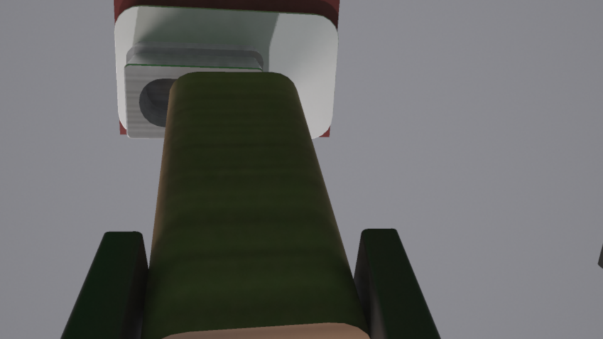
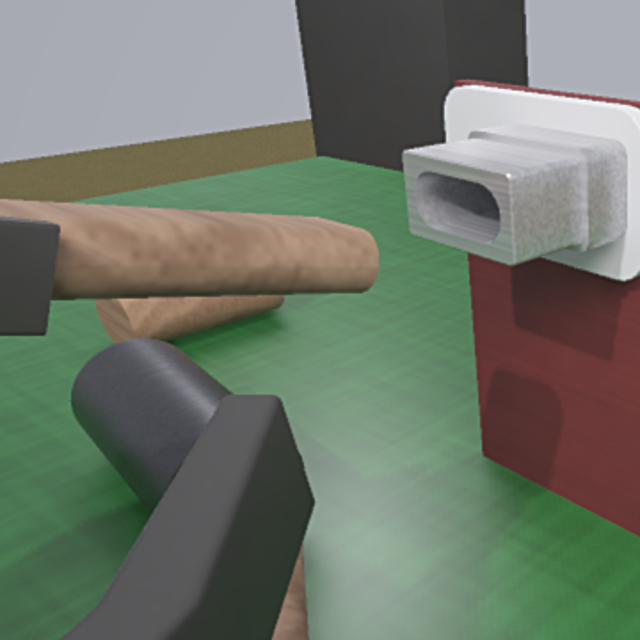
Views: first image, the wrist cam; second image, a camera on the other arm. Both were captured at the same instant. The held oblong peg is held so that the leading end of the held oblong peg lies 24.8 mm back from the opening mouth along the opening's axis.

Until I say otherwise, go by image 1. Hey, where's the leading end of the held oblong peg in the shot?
[234, 98]
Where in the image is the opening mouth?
[195, 103]
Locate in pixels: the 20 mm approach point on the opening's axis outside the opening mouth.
[194, 121]
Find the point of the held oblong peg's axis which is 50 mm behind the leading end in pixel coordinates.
[247, 241]
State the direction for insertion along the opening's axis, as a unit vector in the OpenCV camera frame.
[-0.16, -0.33, 0.93]
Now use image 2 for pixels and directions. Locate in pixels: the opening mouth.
[455, 206]
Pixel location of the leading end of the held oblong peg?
[336, 254]
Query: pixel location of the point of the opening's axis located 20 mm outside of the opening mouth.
[378, 225]
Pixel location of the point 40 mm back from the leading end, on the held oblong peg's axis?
[127, 250]
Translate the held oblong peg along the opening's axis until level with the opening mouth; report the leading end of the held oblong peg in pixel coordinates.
[432, 228]
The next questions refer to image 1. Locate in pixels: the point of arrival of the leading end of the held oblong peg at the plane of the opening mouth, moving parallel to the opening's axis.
[229, 79]
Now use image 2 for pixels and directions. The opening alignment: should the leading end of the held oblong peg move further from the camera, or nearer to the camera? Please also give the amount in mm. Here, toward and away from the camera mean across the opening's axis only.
nearer, 11 mm
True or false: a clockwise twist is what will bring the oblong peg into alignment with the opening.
True
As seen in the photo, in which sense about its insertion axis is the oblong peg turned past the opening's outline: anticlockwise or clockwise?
anticlockwise
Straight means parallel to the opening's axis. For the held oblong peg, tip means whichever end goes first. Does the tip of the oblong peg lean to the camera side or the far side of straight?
It leans to the far side, by 5°.
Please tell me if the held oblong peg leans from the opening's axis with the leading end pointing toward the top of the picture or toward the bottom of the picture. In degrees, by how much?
down, 14°
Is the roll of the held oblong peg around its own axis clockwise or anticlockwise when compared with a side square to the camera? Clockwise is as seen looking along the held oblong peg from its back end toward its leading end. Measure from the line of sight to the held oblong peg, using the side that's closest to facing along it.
clockwise
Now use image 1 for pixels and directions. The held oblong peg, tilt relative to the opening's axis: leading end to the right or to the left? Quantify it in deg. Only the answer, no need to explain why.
right, 1°
